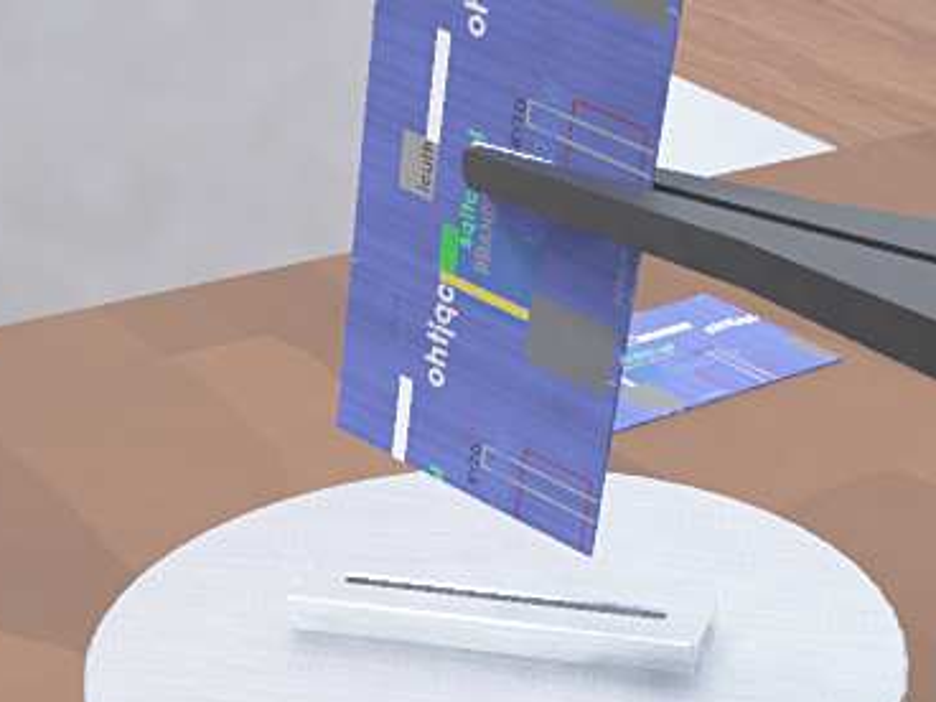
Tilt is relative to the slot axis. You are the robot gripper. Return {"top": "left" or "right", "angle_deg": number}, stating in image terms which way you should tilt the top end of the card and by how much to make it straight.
{"top": "left", "angle_deg": 9}
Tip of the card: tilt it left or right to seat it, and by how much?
Right by 9°
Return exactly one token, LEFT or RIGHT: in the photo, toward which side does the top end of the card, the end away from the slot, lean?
RIGHT
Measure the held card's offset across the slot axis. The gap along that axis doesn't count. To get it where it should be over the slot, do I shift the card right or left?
right
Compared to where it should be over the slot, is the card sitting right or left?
left
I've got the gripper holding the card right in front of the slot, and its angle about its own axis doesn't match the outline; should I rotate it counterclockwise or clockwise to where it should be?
Rotate it 24° counterclockwise.
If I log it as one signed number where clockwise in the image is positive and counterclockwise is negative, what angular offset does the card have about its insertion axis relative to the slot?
24°
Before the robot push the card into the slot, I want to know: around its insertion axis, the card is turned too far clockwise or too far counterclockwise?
Too far clockwise
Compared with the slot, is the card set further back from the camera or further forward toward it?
Further forward
